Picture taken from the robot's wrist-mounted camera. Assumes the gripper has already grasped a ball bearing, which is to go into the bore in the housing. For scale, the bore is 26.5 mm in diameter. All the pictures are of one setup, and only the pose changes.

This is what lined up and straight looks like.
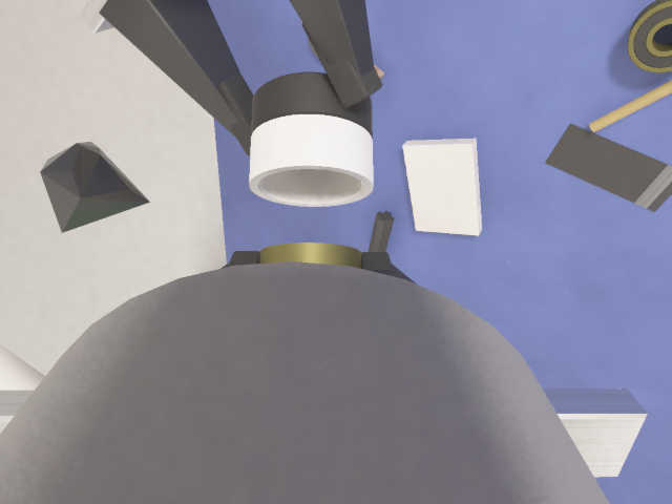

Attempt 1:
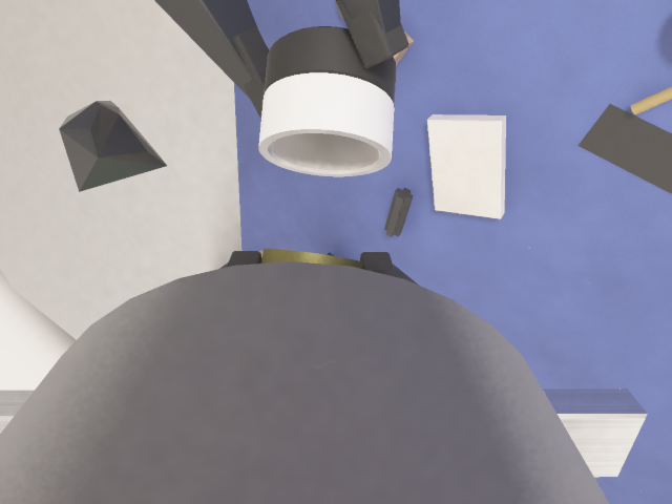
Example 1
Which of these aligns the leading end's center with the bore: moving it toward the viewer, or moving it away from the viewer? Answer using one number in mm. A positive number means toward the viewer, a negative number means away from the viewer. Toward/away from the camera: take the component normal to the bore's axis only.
+7.5

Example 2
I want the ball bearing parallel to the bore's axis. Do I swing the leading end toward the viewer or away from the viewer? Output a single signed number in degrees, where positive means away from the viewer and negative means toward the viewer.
+4.2

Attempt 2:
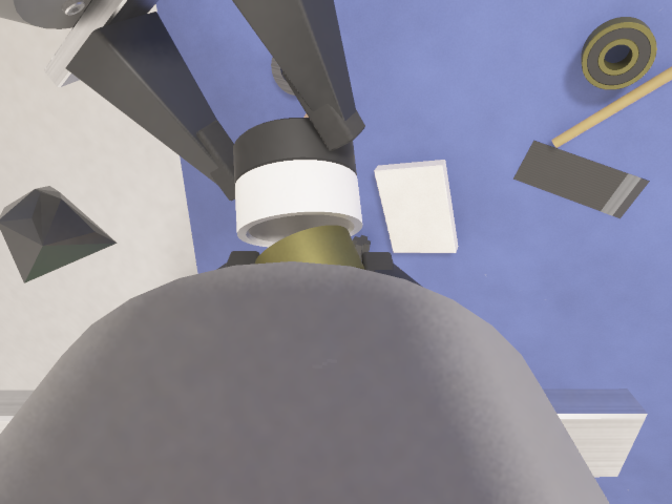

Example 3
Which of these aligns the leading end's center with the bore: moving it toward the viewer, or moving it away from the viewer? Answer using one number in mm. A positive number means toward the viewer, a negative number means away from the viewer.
-0.2

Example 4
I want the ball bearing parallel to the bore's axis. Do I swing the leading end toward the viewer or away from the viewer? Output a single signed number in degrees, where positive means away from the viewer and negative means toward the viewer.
-7.4

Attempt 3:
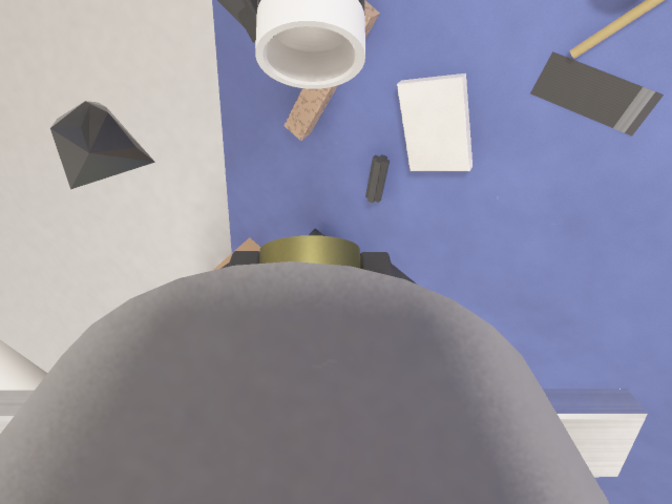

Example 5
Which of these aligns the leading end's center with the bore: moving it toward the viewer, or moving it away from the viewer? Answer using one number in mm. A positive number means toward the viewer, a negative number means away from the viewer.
-6.7

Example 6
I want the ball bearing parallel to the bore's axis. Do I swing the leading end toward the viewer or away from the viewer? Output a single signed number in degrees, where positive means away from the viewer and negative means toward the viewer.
-5.5

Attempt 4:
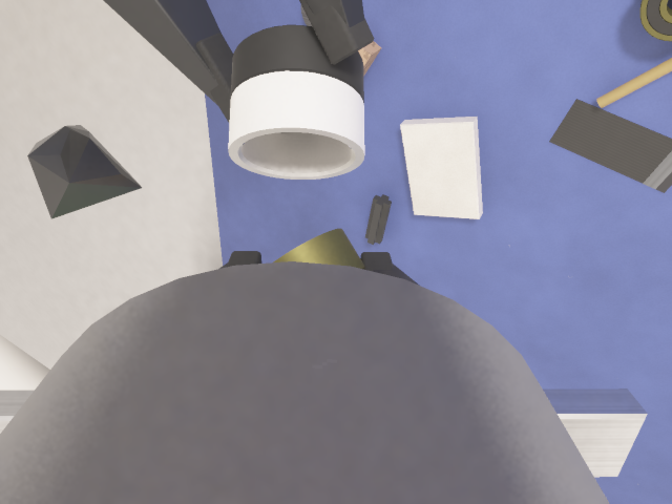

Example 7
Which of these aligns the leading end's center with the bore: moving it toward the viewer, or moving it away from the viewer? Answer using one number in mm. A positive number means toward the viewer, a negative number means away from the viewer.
+10.4

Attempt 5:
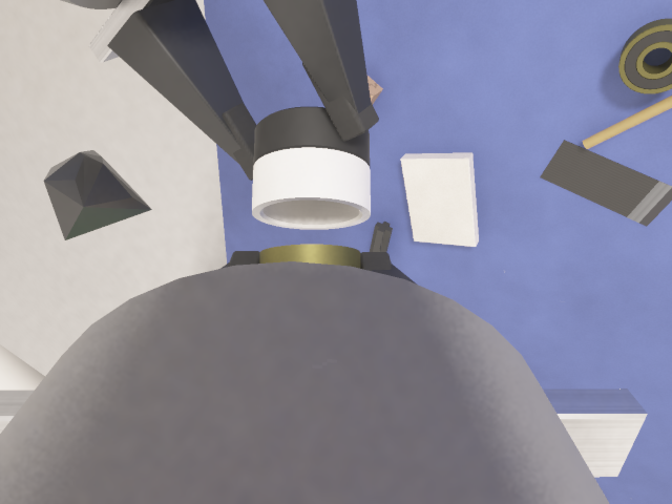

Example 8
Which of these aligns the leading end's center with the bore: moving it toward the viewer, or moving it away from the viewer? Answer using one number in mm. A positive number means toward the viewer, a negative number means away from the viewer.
-6.2

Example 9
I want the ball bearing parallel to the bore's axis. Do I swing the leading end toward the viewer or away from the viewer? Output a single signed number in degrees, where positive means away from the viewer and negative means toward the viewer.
+1.0

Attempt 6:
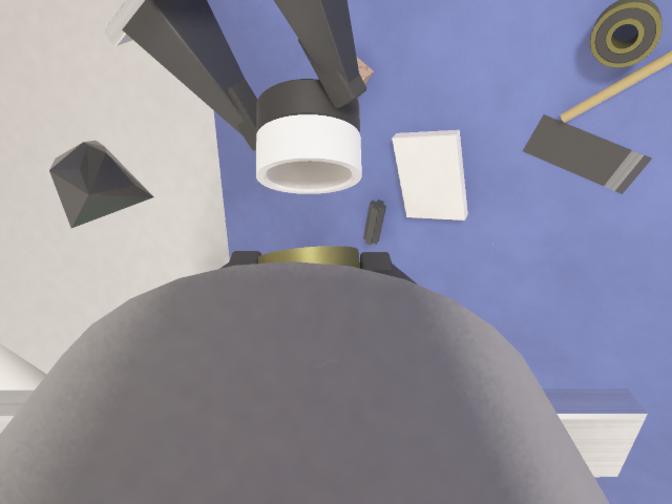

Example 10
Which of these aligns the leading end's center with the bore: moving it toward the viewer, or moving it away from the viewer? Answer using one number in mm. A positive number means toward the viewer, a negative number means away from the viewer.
-19.1

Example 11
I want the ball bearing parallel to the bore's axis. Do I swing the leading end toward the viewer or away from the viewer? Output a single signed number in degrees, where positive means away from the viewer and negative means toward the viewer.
+2.4

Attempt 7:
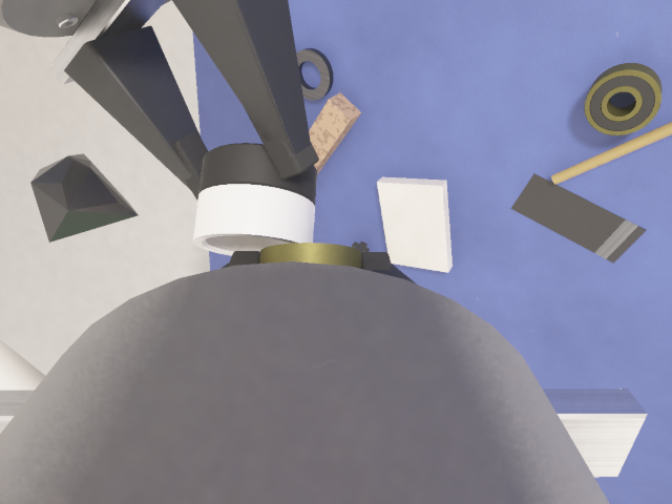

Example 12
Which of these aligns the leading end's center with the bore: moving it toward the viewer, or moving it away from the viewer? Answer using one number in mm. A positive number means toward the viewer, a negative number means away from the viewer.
-11.2

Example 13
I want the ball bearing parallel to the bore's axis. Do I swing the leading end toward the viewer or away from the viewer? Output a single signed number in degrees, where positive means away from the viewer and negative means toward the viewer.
+0.5
